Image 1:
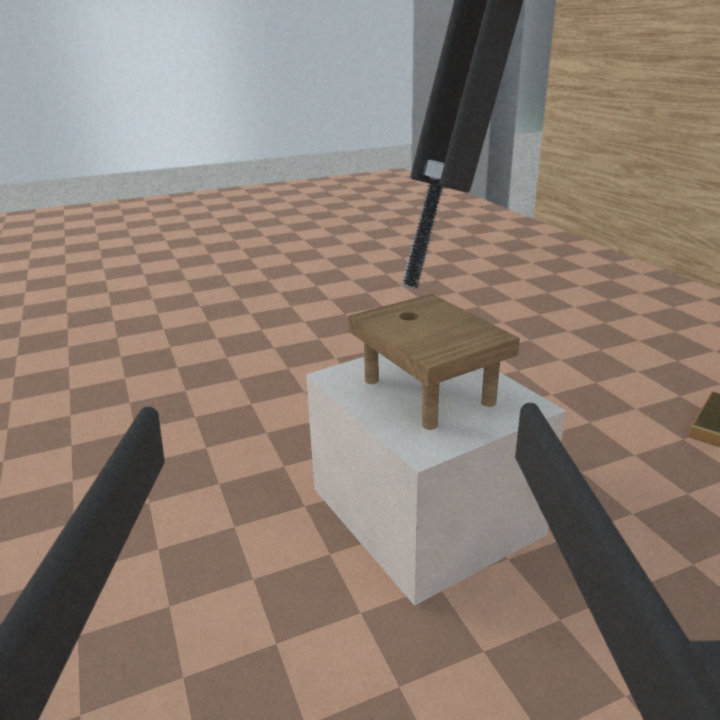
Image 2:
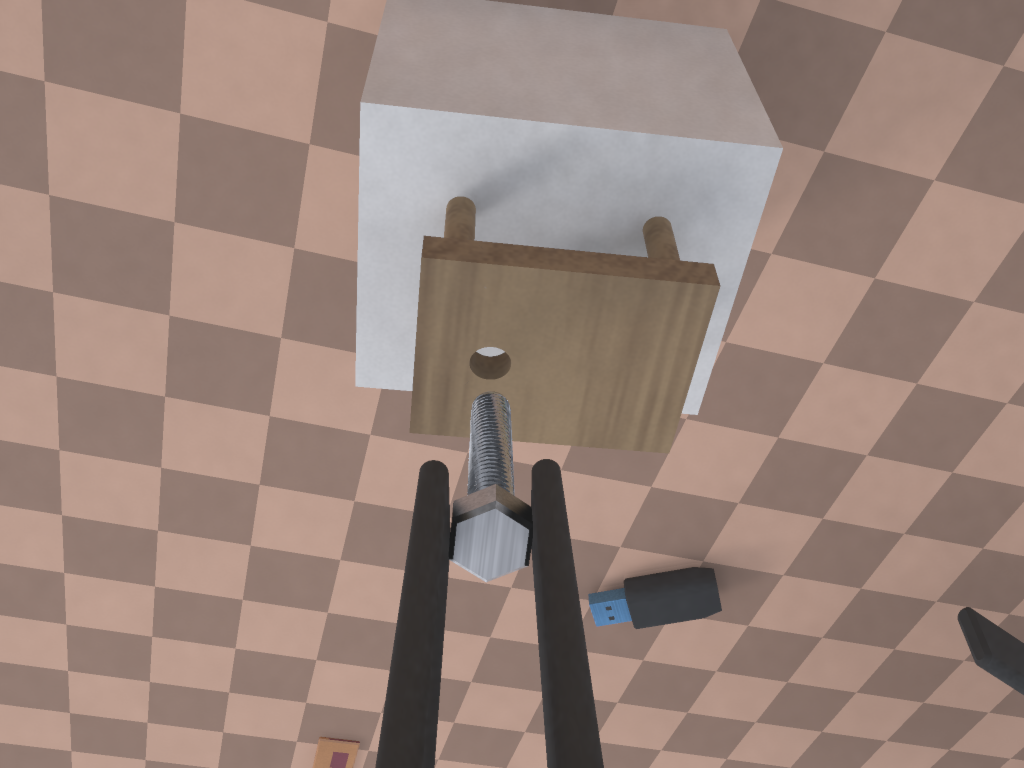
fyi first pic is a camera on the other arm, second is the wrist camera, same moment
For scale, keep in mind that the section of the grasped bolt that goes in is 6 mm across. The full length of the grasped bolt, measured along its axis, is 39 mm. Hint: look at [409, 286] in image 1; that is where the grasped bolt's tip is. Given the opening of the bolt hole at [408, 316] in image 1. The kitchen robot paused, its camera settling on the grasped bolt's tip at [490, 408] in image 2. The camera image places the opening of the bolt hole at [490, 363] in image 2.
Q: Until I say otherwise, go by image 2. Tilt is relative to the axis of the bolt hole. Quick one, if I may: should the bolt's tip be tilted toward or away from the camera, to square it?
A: Toward

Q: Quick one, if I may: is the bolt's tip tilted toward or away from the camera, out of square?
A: Away
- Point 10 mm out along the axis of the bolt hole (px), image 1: [409, 288]
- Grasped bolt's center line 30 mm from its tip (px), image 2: [491, 505]
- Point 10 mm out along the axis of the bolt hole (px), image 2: [489, 405]
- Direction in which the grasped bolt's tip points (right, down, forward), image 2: [-0.03, -0.38, 0.93]
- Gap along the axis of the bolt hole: 10.8 mm
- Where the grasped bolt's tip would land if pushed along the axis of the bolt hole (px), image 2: [491, 363]
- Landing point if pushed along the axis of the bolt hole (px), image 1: [409, 316]
